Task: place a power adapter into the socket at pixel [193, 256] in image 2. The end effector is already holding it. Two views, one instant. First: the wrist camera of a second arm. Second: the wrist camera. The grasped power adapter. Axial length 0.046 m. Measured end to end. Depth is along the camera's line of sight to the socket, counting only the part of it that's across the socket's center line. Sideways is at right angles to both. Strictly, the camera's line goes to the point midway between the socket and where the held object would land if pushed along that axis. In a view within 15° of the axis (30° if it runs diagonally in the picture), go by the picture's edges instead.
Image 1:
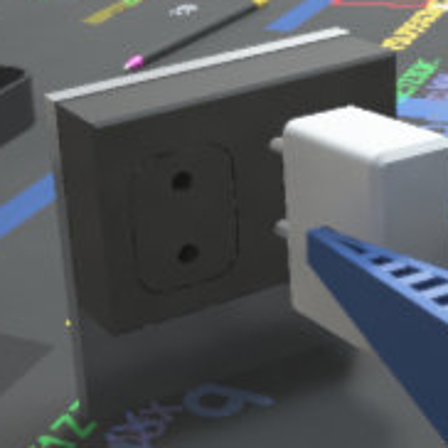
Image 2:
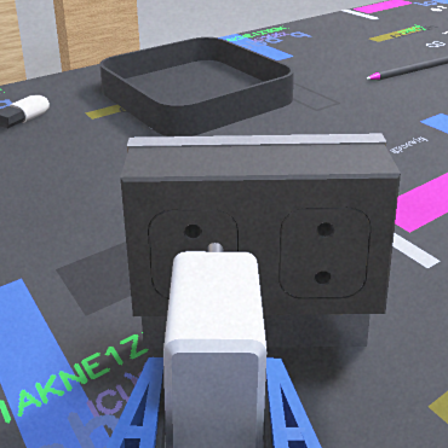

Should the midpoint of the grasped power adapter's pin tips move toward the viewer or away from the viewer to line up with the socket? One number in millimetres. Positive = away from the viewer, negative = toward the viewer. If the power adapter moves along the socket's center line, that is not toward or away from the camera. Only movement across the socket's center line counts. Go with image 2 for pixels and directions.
16.6

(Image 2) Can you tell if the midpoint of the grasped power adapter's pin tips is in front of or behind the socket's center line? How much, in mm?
in front, 16.6 mm

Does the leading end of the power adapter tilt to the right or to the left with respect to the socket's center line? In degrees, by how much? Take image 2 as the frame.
0°

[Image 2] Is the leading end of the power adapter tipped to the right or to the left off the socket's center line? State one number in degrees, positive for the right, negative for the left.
0

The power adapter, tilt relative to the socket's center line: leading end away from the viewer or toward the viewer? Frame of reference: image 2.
away
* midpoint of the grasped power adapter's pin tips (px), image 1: (278, 188)
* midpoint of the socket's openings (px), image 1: (185, 219)
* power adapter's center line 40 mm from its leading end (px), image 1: (400, 244)
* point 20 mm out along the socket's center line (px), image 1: (229, 248)
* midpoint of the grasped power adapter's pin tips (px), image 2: (214, 279)
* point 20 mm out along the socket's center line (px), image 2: (191, 300)
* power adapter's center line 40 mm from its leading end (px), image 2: (214, 405)
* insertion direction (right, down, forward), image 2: [0.01, -0.36, 0.93]
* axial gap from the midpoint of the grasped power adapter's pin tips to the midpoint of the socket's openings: 30.3 mm
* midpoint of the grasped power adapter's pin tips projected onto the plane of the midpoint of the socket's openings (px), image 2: (215, 214)
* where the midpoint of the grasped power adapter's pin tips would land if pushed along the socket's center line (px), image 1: (207, 149)

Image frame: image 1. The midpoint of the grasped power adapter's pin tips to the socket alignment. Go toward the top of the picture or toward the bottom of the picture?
down

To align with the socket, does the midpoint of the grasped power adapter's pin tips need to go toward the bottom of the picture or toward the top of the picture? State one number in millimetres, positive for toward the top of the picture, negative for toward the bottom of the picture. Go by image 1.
-17.1
